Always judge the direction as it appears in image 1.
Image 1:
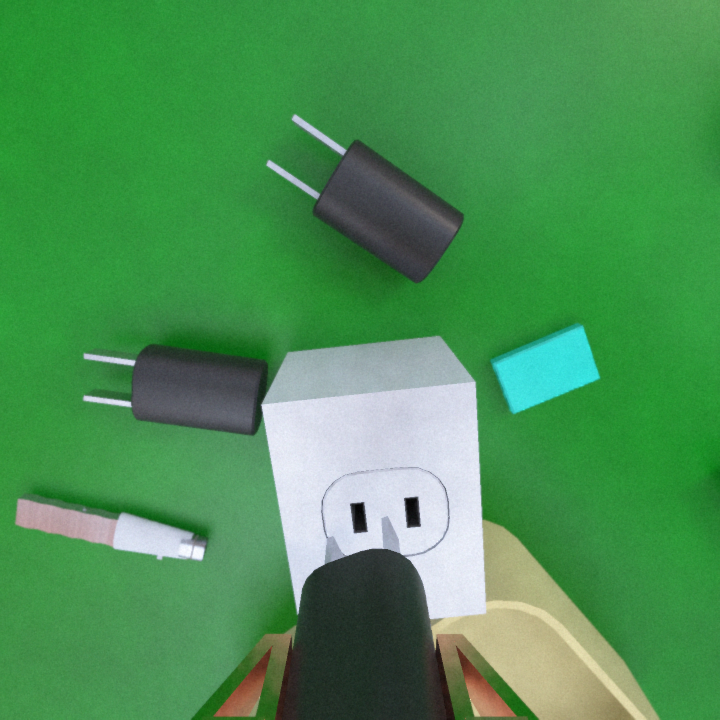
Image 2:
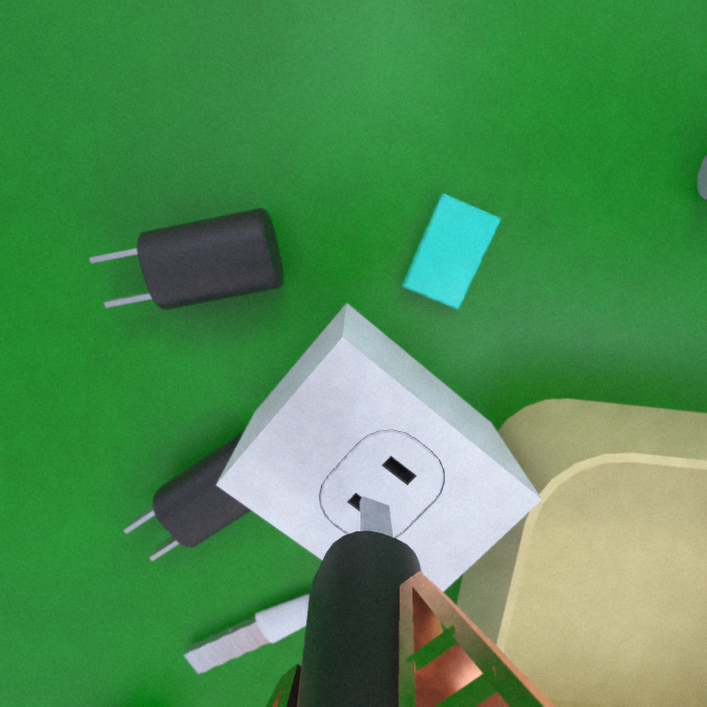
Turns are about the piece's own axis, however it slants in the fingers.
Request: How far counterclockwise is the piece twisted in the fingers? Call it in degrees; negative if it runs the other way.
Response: +23
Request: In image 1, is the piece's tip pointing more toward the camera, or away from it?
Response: away
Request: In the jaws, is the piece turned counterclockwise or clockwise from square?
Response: counterclockwise
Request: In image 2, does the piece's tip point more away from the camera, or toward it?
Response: away
